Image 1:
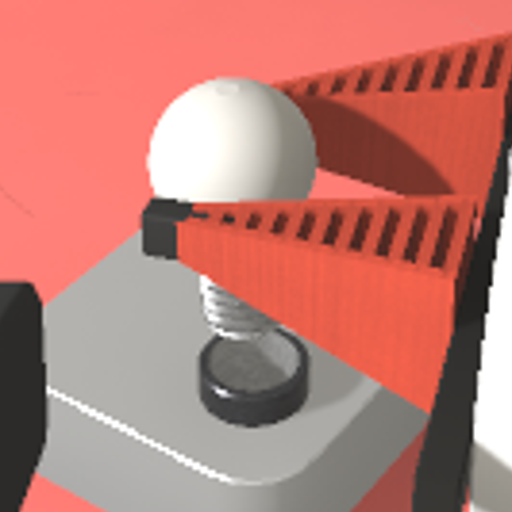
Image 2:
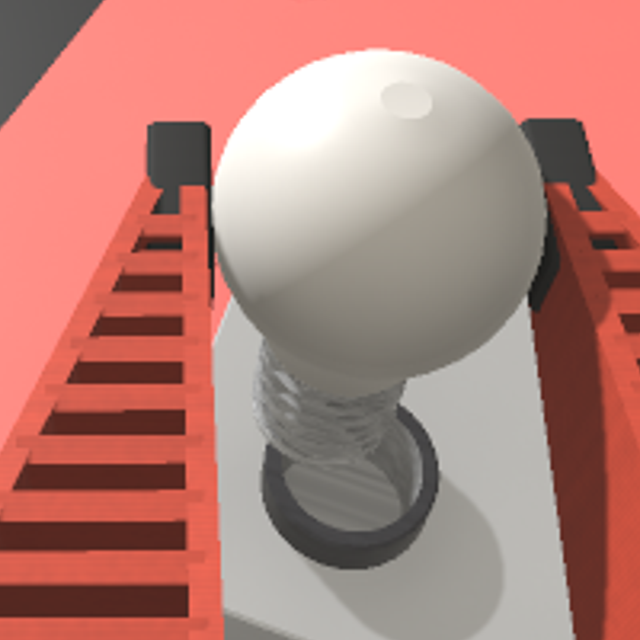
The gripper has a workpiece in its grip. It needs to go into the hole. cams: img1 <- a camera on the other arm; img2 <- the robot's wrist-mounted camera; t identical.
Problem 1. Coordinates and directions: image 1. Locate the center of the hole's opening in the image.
[253, 359]
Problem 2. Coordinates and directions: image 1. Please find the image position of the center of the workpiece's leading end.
[246, 315]
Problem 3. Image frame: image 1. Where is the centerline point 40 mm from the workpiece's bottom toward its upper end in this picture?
[228, 105]
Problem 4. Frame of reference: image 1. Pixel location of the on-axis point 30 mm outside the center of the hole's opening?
[252, 220]
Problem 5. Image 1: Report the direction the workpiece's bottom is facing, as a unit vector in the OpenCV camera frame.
[0.03, 0.89, 0.46]
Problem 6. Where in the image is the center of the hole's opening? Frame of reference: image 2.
[352, 463]
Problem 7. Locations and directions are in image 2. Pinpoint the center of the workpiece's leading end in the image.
[319, 407]
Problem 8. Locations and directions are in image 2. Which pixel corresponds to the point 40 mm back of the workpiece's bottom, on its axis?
[398, 128]
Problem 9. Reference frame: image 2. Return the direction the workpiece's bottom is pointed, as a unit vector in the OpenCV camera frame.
[-0.04, 0.65, 0.76]
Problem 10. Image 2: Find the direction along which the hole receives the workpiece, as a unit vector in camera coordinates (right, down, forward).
[0.01, 0.59, 0.81]
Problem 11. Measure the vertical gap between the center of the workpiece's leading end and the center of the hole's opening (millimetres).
13.9 mm
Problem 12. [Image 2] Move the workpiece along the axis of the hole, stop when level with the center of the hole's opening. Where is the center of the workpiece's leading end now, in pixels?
[307, 464]
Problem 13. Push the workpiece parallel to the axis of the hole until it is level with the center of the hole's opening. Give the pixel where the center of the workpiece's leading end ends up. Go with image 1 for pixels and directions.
[247, 379]
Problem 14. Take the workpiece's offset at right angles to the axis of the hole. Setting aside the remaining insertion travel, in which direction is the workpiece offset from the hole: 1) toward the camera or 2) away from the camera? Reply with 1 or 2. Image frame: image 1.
1
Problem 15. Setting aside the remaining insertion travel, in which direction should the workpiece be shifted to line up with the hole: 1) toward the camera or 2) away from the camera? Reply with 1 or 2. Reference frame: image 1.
2
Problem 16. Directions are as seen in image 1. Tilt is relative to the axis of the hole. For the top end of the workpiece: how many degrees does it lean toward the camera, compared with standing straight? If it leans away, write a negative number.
-4°
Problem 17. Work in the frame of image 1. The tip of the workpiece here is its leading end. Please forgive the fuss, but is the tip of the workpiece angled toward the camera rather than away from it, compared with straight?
Yes
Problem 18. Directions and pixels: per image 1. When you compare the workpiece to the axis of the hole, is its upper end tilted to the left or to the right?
Left
